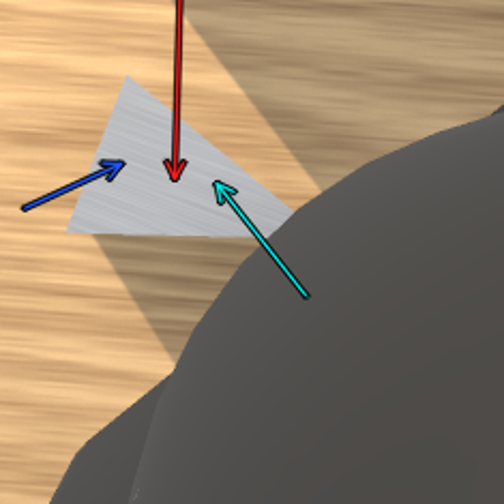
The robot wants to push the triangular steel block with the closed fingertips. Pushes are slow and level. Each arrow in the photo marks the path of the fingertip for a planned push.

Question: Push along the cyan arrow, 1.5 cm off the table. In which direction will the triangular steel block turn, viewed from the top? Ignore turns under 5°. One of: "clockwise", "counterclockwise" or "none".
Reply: counterclockwise
